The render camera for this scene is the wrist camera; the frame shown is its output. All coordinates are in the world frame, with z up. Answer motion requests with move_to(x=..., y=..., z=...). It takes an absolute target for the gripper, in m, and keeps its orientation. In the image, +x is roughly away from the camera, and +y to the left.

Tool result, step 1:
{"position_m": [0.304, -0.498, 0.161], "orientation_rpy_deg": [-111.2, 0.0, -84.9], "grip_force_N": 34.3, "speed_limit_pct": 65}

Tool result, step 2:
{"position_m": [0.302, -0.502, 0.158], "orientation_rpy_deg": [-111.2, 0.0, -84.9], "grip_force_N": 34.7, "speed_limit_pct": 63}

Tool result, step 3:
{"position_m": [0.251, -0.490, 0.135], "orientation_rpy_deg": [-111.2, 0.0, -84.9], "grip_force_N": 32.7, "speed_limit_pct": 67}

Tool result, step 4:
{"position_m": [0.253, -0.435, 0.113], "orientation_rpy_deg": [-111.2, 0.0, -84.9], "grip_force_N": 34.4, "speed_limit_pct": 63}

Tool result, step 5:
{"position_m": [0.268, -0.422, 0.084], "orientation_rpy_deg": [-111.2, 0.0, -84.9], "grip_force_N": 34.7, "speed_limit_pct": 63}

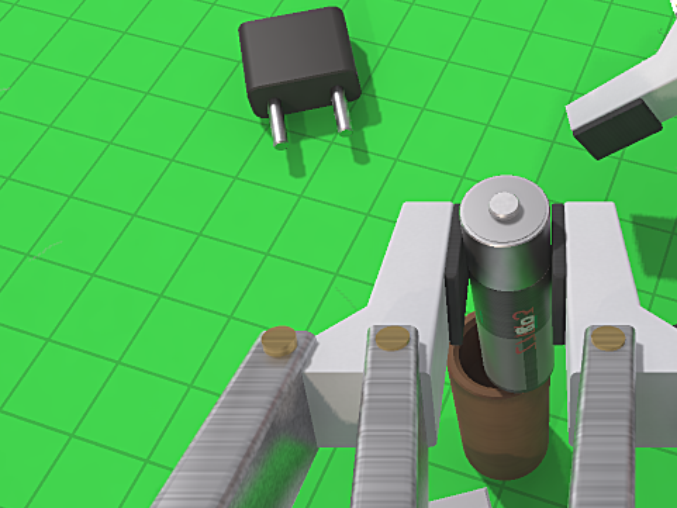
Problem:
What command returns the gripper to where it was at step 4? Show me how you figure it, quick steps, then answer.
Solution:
Now at [0.268, -0.422, 0.084]
Move by [-0.015, -0.013, 0.029]
x: 0.268 - 0.015 = 0.253
y: -0.422 - 0.013 = -0.435
z: 0.084 + 0.029 = 0.113
Answer: move_to(x=0.253, y=-0.435, z=0.113)
